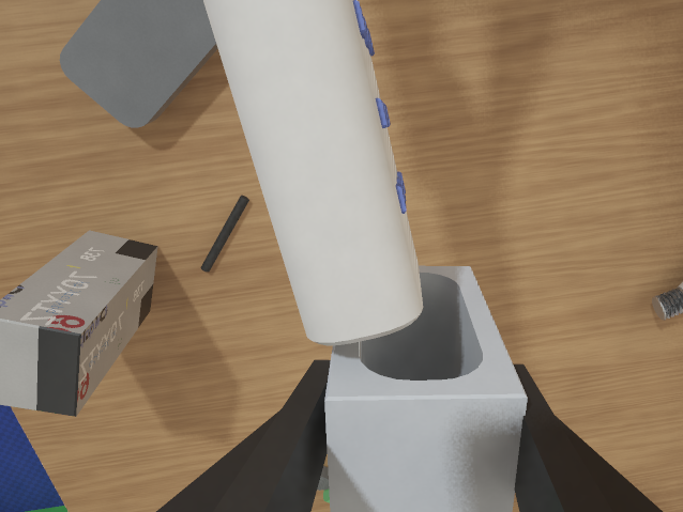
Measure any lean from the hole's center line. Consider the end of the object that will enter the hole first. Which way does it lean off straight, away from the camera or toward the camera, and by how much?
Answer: Toward the camera, 7°
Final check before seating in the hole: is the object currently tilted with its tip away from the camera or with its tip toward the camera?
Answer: It is tilted with its tip 7° toward the camera.
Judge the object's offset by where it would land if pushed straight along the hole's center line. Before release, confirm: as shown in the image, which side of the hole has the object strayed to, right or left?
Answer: Left
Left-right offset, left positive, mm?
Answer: 8.0 mm
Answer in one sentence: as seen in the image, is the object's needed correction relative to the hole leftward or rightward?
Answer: Its needed correction is rightward.
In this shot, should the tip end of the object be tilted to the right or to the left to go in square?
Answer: It should be tilted to the left.
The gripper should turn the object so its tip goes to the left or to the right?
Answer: So the tip goes to the left.
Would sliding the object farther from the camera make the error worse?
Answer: No
